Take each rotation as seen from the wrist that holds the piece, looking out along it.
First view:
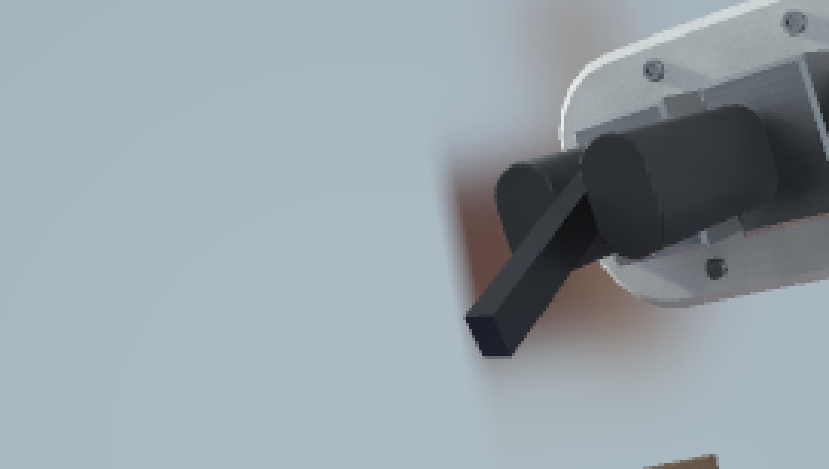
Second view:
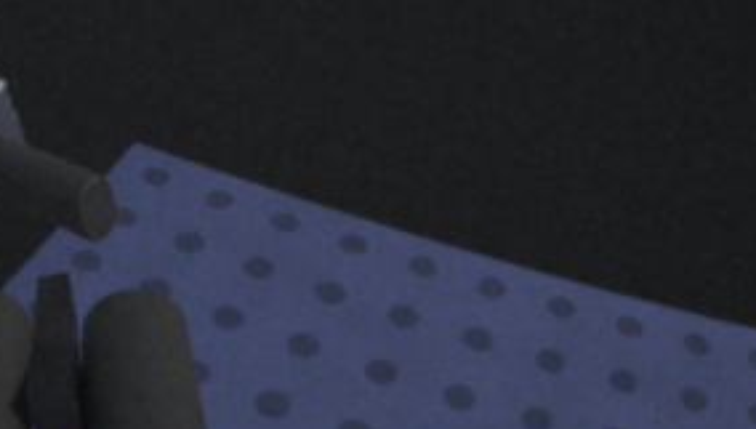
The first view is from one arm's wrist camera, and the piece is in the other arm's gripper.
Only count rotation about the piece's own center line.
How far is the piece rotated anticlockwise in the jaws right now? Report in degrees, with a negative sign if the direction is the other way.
10.9
